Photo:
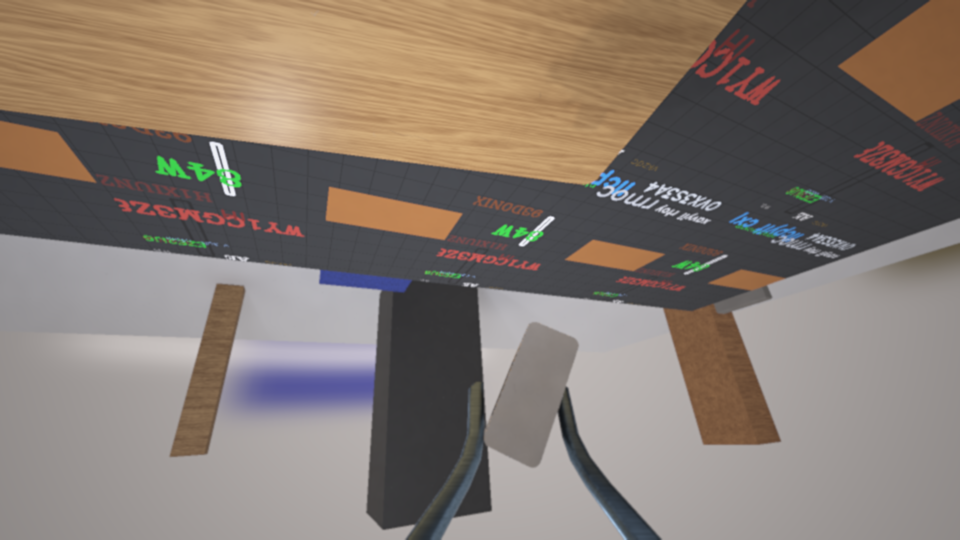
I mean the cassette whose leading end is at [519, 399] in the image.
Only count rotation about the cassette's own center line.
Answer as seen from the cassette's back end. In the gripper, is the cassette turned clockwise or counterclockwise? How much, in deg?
Clockwise, 24°
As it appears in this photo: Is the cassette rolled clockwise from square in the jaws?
Yes
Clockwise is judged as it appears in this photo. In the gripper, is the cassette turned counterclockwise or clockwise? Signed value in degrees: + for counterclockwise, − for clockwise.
-24
